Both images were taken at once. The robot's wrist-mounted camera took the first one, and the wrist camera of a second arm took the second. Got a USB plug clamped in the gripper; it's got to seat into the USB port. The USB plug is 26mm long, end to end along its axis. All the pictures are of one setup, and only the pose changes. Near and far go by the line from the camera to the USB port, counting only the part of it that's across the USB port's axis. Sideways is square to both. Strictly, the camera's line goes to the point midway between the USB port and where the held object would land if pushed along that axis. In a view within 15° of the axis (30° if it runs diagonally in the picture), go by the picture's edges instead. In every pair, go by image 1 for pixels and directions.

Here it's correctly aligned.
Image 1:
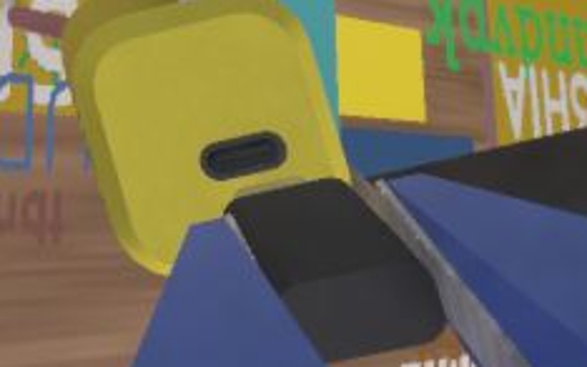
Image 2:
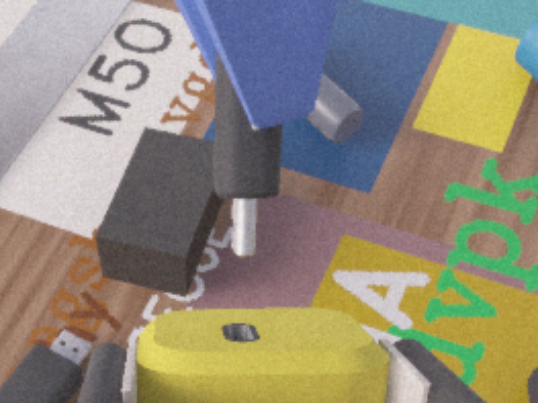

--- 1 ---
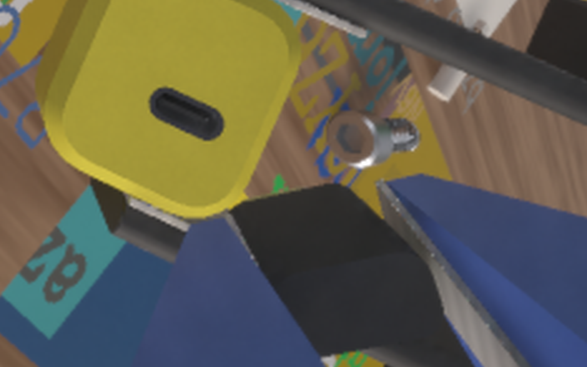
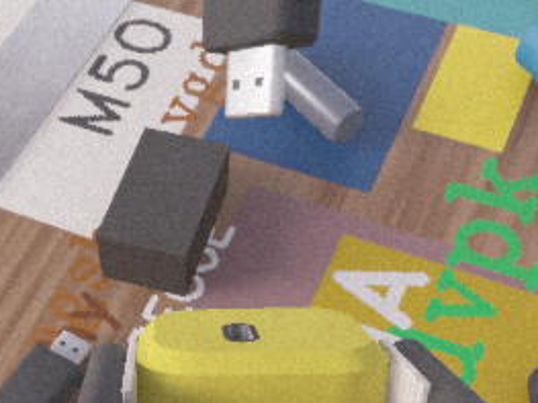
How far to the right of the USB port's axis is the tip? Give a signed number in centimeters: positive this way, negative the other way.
0.36

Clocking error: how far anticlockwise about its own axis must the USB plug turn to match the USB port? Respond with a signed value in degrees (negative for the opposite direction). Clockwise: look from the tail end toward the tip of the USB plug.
-39.4

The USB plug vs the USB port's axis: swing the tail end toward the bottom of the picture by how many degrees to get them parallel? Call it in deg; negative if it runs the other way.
3.5
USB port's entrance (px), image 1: (186, 113)
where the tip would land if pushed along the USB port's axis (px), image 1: (213, 124)

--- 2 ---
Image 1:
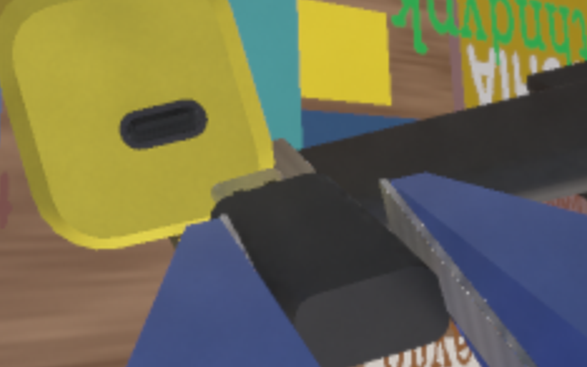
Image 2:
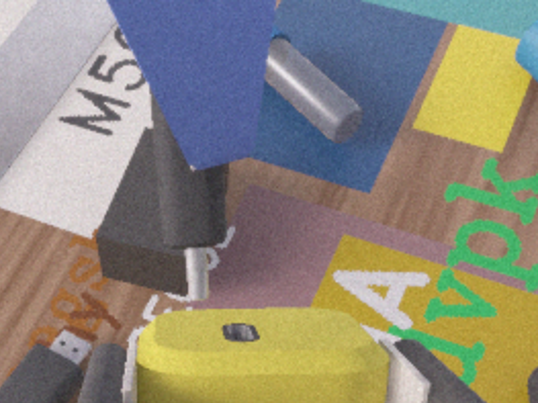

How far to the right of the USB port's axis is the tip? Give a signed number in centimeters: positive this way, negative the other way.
0.75

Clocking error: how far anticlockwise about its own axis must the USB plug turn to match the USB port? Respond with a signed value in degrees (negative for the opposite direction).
0.3

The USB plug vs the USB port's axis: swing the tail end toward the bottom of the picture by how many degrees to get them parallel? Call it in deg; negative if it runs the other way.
-2.7
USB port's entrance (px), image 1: (163, 124)
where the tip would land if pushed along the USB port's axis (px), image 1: (228, 161)

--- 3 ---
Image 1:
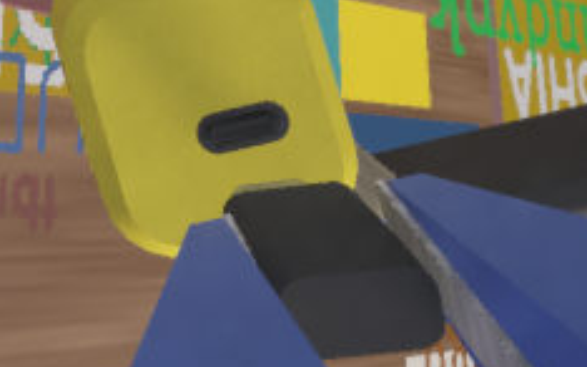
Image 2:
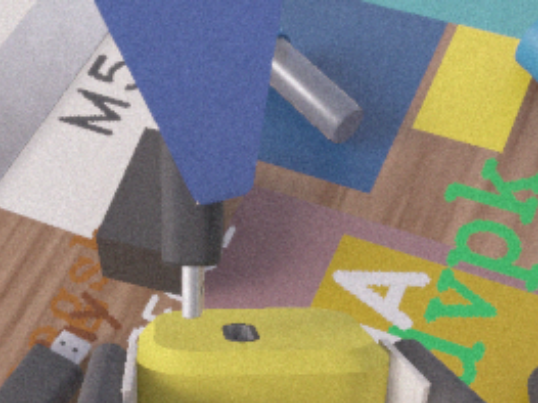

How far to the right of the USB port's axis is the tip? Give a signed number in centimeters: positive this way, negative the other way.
0.21

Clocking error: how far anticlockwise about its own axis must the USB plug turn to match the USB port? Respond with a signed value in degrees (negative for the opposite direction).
5.8

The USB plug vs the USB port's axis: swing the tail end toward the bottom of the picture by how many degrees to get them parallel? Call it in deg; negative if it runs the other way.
0.0
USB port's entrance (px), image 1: (242, 127)
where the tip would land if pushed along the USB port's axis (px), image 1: (262, 181)

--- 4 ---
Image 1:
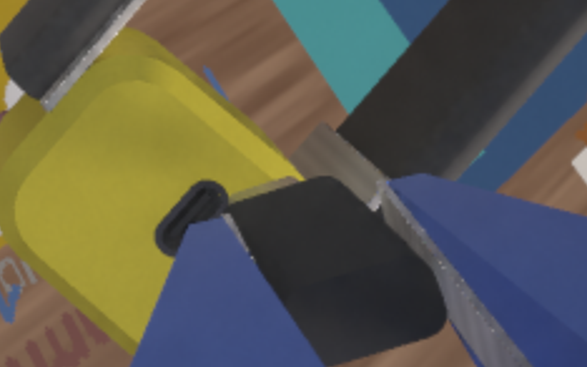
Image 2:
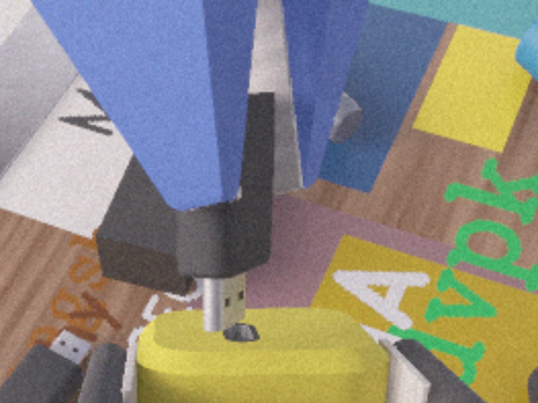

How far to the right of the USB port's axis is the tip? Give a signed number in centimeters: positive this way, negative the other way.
0.72

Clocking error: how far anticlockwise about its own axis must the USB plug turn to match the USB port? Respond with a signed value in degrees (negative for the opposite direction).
31.0

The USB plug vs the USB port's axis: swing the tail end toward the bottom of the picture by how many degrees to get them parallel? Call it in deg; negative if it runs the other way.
1.0
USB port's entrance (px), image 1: (191, 218)
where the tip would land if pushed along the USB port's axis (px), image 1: (255, 183)

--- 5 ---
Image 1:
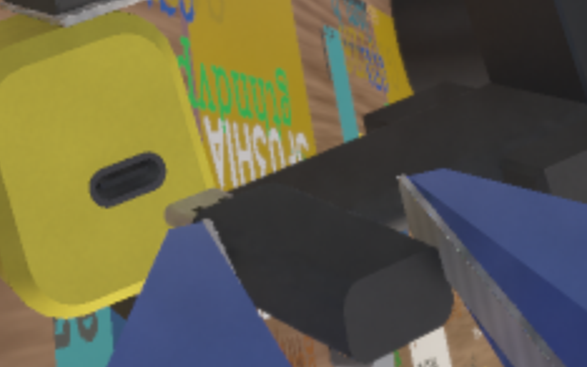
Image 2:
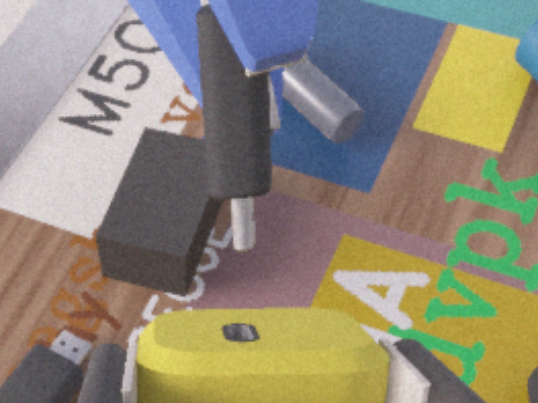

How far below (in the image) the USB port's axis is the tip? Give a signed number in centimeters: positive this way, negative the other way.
-0.10

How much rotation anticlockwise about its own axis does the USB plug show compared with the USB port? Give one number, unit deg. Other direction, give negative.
-6.6

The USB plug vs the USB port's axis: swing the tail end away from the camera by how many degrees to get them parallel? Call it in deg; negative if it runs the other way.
-11.8
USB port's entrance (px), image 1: (127, 179)
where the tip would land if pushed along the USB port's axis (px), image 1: (138, 175)
